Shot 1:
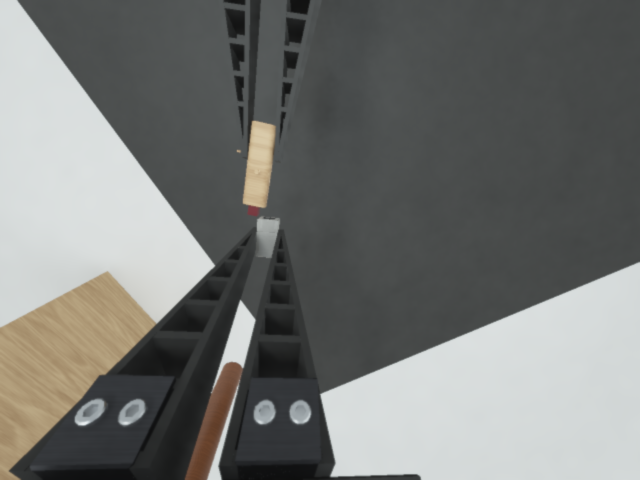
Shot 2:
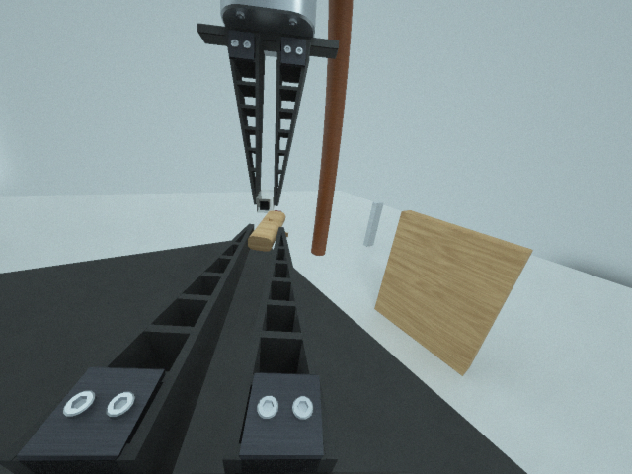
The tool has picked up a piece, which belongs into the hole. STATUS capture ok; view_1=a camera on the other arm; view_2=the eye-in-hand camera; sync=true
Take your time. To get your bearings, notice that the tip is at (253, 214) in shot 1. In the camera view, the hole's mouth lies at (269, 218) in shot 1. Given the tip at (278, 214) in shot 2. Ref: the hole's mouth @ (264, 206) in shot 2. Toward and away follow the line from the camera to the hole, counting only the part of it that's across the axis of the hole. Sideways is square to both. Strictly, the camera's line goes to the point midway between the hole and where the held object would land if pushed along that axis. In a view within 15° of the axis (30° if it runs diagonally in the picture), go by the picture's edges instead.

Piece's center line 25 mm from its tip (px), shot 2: (271, 225)
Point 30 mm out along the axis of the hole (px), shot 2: (257, 222)
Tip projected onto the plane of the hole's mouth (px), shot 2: (278, 213)
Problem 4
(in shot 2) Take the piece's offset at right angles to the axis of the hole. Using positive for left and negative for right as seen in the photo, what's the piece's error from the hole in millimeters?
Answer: -12.1 mm
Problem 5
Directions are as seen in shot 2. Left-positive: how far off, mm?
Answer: -12.1 mm
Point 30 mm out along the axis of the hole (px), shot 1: (271, 169)
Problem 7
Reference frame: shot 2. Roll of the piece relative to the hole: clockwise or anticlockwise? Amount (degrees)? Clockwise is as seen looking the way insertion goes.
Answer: Hard to tell from this view: somewhere between 16 deg clockwise and 18 deg anticlockwise. A closer look or another angle would help.
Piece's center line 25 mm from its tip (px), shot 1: (258, 175)
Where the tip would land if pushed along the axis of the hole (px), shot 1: (253, 215)
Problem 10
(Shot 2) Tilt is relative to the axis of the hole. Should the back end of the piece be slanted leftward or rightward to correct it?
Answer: It should be slanted rightward.
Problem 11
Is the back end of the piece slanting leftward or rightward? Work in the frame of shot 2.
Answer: It slants leftward.
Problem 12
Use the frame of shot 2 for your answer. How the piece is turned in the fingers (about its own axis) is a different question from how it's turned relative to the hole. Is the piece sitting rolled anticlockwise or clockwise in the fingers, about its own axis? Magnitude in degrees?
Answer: Can't tell exactly from this view: somewhere between 28 deg clockwise and 5 deg anticlockwise. A closer look or another angle would help.
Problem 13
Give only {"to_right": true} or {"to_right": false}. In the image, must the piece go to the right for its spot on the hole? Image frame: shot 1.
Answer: {"to_right": true}
